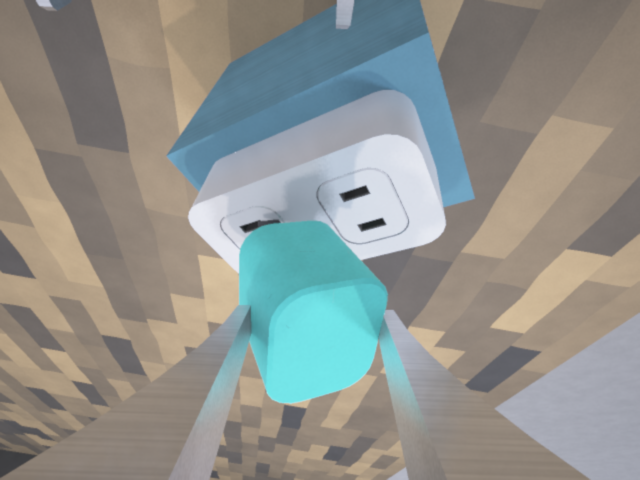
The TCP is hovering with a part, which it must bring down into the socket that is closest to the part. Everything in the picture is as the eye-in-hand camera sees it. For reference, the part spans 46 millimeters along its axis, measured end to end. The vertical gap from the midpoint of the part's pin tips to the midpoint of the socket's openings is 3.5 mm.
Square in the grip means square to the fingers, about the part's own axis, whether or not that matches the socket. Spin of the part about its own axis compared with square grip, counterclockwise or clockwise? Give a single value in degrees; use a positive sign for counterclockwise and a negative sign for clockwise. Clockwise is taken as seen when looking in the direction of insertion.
-5

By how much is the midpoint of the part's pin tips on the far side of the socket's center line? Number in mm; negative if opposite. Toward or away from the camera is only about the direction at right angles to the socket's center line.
-4.2

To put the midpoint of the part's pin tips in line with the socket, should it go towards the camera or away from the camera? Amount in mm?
4.2 mm away

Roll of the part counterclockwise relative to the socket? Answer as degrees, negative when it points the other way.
-36

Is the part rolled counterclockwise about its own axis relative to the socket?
No

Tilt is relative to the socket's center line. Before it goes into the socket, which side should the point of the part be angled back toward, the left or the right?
It should be angled back toward the right.

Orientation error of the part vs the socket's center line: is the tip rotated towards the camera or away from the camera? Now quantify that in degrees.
24 degrees away
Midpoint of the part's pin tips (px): (267, 240)
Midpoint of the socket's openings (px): (263, 239)
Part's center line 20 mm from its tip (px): (288, 276)
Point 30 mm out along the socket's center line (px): (239, 321)
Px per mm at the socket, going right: 3.1
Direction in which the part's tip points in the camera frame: [-0.39, -0.48, 0.79]
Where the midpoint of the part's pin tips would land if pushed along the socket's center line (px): (269, 232)
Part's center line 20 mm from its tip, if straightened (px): (251, 293)
